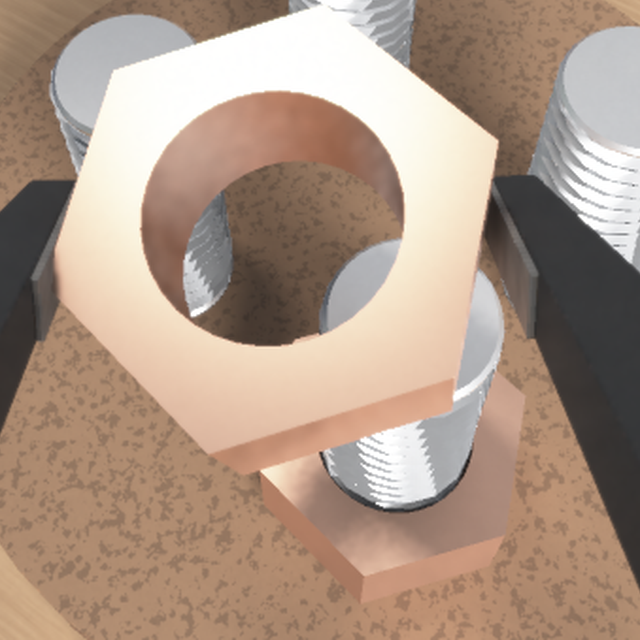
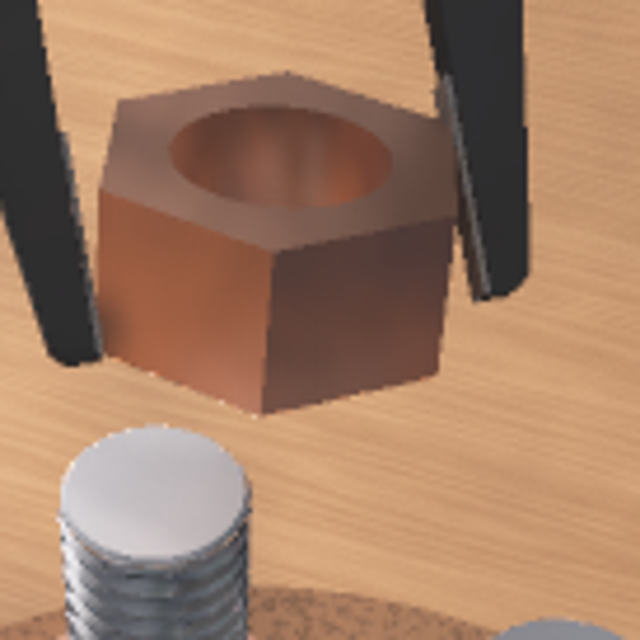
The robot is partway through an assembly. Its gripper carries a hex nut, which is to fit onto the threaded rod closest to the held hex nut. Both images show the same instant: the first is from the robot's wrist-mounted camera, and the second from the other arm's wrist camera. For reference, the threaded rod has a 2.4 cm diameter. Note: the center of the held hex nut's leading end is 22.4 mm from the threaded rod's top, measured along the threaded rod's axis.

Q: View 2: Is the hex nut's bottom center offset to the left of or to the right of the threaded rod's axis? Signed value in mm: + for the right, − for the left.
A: 13.5
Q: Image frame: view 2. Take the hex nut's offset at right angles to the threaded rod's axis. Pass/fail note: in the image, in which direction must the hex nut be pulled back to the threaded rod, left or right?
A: Left
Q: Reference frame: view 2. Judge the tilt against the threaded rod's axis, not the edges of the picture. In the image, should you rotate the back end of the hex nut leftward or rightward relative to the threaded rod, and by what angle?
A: Leftward, 3.2°
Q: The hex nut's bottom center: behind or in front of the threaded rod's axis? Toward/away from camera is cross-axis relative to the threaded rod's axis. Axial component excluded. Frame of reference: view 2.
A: Behind
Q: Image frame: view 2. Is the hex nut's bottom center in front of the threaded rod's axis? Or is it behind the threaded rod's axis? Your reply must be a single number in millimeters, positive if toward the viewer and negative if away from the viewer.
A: -6.6
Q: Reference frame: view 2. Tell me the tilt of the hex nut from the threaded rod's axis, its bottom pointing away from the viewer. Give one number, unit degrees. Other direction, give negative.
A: -12.1
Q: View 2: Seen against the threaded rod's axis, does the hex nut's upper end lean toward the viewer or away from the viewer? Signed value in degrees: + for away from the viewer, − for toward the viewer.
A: 12.1
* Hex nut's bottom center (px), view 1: (295, 267)
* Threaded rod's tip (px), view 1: (412, 316)
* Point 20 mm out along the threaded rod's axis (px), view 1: (424, 244)
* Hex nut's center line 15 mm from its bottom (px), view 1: (277, 228)
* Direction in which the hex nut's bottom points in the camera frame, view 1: [0.14, 0.41, 0.90]
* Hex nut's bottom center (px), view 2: (268, 315)
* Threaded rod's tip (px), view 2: (154, 490)
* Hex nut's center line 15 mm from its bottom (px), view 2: (277, 198)
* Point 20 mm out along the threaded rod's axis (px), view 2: (151, 370)
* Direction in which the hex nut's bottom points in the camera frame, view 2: [-0.03, 0.83, 0.56]
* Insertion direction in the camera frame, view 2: [0.04, 0.70, 0.72]
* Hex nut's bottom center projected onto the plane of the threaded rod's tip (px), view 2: (265, 450)
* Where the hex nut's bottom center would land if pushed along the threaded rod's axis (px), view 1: (298, 347)
